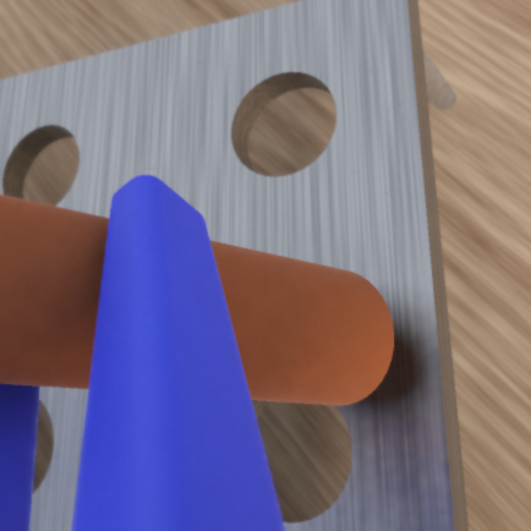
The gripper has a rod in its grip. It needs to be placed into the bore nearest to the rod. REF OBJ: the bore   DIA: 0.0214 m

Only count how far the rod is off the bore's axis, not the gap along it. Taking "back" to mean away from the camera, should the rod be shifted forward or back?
back

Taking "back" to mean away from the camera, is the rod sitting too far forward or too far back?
too far forward

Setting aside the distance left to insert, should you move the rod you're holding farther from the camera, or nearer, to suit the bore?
Farther

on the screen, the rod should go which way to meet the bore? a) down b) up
a

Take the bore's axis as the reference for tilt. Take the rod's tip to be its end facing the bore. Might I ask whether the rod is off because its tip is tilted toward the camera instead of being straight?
Yes

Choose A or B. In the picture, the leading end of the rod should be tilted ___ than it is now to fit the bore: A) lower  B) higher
A

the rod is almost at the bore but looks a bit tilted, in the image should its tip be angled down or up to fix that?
its tip should be angled down.

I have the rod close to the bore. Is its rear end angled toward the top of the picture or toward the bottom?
Bottom
